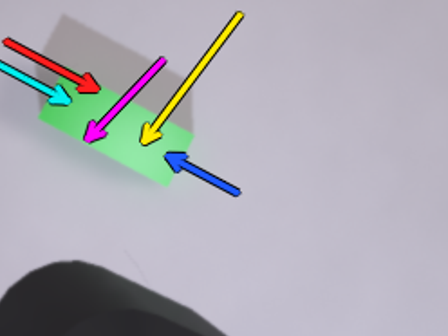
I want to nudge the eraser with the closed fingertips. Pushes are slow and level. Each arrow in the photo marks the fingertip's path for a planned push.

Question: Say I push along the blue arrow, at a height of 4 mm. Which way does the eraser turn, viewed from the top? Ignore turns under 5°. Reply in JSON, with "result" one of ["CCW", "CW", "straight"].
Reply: {"result": "straight"}

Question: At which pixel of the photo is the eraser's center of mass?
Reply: [116, 127]

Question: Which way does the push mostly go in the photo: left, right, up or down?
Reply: left

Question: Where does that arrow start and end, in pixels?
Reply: From [236, 192] to [168, 156]
